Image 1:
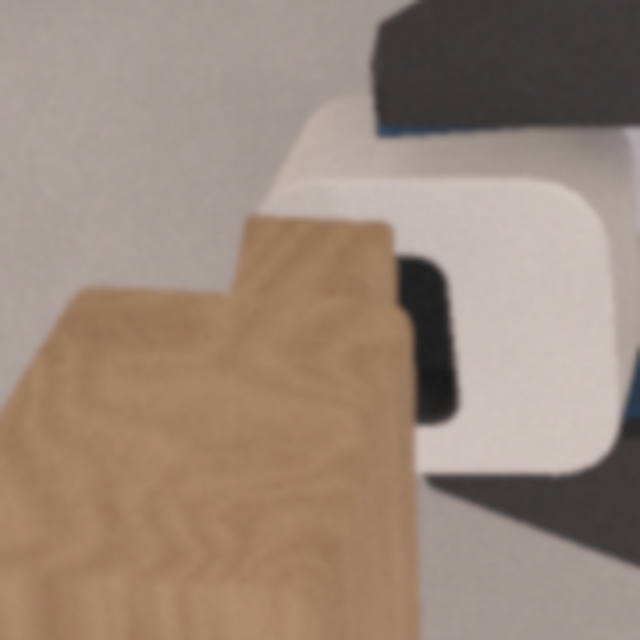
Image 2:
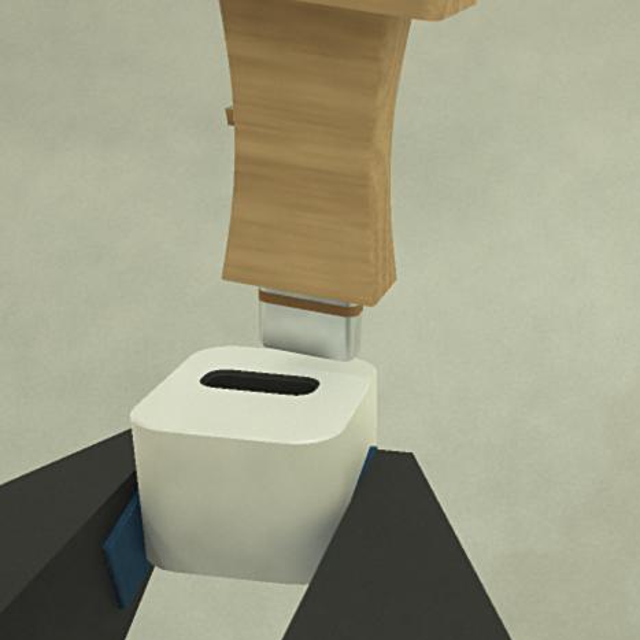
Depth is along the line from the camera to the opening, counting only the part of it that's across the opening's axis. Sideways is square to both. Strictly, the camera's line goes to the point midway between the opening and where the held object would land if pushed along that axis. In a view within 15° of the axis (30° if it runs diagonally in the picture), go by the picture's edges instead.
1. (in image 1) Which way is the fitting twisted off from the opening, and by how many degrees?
Clockwise, 3.9°

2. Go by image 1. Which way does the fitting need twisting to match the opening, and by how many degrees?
Counterclockwise, 3.9°

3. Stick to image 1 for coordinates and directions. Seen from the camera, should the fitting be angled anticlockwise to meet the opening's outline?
Yes

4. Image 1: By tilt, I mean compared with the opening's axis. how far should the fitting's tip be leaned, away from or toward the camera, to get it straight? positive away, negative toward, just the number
-4.9°

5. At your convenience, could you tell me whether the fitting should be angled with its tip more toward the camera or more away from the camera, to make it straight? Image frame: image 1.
Toward

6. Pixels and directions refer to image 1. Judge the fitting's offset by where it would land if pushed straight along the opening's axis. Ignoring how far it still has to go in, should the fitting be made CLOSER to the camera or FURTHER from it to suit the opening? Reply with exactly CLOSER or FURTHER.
FURTHER

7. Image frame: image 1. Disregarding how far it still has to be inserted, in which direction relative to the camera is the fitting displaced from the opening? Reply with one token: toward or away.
toward

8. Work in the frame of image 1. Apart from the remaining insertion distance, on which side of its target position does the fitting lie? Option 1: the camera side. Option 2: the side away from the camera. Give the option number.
1

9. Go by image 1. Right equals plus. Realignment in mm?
5 mm

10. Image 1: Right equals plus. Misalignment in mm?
-5 mm
